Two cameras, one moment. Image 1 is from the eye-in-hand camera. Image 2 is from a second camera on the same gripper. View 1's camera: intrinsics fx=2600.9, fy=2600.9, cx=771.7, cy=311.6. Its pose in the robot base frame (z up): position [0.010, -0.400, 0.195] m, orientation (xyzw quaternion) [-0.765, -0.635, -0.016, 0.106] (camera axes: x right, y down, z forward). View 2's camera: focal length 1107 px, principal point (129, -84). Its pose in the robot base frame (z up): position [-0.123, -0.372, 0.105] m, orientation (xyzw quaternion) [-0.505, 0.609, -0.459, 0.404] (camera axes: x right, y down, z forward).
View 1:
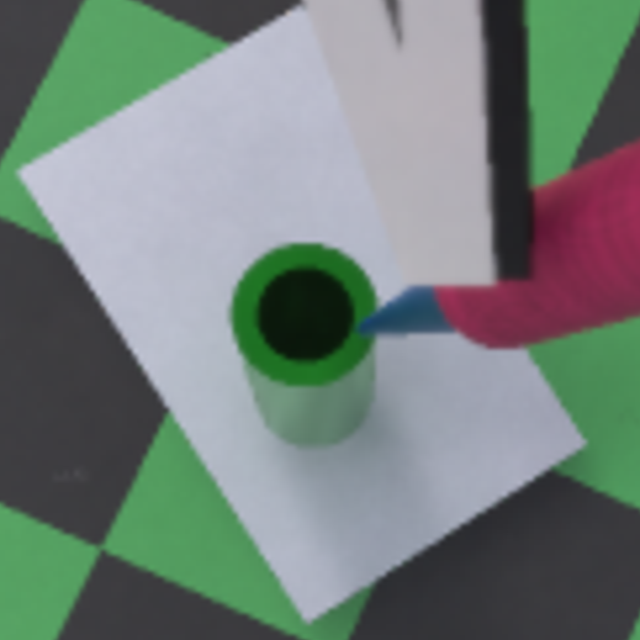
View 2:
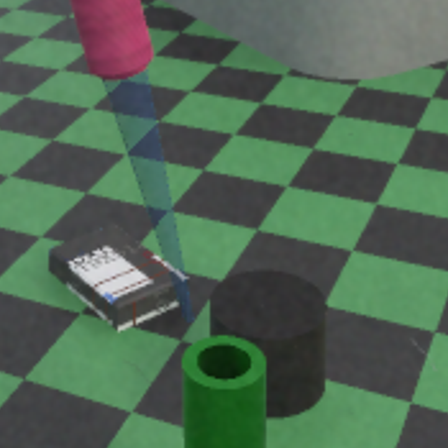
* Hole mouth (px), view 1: (305, 314)
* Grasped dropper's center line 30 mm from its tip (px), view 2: (126, 82)
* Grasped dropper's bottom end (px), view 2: (189, 320)
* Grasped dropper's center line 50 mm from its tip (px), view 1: (606, 243)
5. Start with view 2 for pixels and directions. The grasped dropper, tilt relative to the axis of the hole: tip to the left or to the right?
Right
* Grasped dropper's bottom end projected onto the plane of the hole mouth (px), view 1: (364, 338)
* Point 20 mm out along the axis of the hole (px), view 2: (222, 205)
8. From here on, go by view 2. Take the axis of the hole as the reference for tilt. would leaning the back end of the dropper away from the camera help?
no
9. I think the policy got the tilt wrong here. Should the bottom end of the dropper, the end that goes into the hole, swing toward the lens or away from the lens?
away
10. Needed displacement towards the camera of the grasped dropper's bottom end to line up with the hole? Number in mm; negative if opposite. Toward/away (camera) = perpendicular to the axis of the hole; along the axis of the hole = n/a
1.4
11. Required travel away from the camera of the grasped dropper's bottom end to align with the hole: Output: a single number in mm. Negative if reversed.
-1.4
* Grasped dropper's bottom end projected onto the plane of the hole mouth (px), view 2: (190, 353)
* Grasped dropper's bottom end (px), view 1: (364, 329)
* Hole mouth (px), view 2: (223, 361)
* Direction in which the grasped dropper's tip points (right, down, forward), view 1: [-0.37, 0.09, 0.92]
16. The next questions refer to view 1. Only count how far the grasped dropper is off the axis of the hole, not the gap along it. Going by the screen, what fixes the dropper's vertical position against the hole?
Bring it higher
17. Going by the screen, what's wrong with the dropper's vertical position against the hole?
It's low
